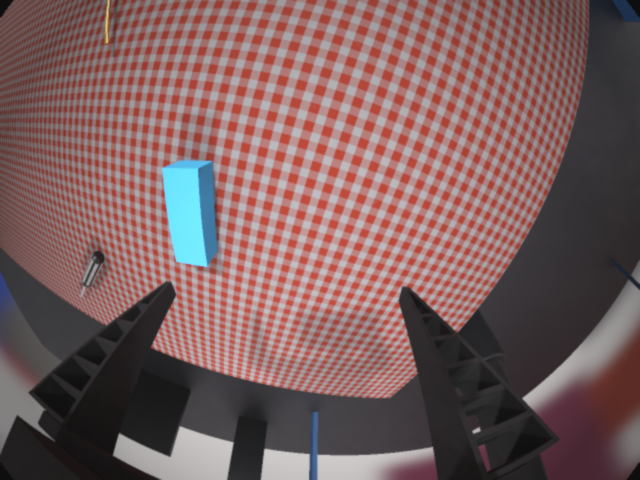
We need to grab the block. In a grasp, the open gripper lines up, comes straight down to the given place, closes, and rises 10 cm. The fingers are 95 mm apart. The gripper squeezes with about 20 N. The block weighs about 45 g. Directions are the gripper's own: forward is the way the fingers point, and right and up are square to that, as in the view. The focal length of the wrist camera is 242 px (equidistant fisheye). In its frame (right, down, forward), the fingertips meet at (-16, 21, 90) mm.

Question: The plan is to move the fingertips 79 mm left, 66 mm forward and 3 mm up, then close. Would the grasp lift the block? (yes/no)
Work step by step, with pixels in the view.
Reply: Open fingertips: (134, 221) and (244, 217)
Their height above the table: 26 mm
Way in: clear.
Between the pads: nothing. They close 3 mm short of it.
Answer: no

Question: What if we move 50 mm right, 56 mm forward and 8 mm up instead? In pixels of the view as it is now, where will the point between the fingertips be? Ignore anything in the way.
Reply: (379, 217)

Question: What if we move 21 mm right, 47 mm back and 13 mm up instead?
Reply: (344, 395)
